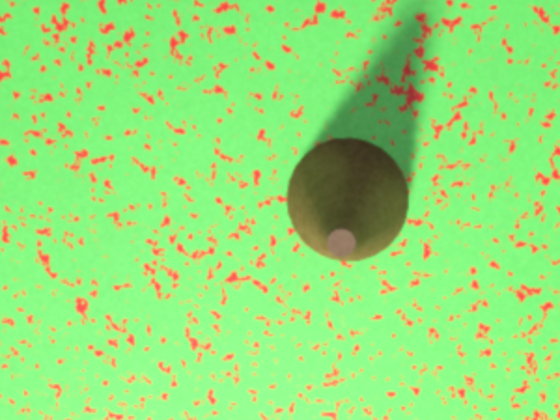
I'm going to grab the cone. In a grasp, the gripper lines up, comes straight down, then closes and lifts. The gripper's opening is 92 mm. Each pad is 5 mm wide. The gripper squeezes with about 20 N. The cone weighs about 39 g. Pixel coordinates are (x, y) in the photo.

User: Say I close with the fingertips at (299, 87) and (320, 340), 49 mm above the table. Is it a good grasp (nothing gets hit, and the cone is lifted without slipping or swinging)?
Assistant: No
